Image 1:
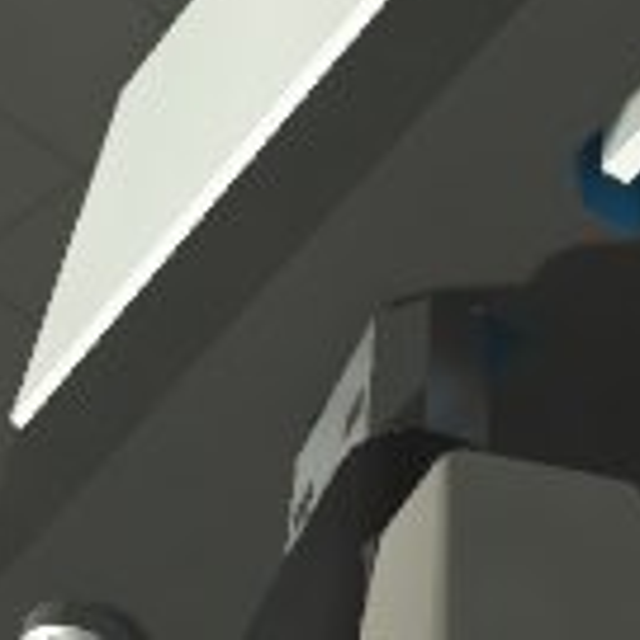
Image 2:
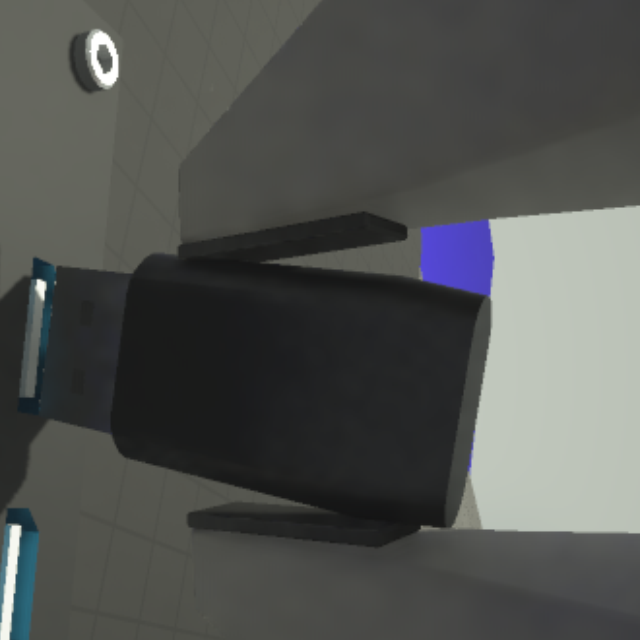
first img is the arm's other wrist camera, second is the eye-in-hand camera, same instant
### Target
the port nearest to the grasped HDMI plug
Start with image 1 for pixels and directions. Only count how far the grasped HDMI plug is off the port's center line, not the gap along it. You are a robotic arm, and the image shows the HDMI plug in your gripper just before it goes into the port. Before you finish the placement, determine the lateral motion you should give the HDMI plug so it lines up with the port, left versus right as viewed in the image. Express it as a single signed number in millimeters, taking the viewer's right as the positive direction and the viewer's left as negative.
+1.1 mm

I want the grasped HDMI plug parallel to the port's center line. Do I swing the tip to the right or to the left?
right

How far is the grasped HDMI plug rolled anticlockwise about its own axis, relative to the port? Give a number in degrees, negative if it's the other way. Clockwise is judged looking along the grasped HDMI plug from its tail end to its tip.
9

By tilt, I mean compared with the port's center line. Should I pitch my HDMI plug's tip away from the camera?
No.

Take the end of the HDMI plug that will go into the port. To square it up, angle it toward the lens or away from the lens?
Toward the lens

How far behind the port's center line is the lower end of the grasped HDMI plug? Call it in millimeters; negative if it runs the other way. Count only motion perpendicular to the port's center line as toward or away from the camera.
-0.7
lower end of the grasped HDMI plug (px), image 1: (380, 400)
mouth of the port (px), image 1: (406, 391)
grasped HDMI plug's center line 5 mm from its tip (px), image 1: (374, 491)
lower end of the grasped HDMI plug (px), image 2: (61, 342)
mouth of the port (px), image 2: (42, 338)
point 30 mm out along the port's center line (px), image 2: (360, 331)
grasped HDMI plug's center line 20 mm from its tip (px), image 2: (252, 375)
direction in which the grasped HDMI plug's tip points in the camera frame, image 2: [-0.84, -0.15, 0.52]
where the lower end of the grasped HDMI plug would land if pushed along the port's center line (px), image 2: (50, 342)
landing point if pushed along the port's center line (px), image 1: (384, 377)

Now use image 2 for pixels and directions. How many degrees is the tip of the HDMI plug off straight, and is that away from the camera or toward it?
2°, away from the camera

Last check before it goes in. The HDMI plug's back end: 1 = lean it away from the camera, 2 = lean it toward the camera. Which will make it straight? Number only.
1
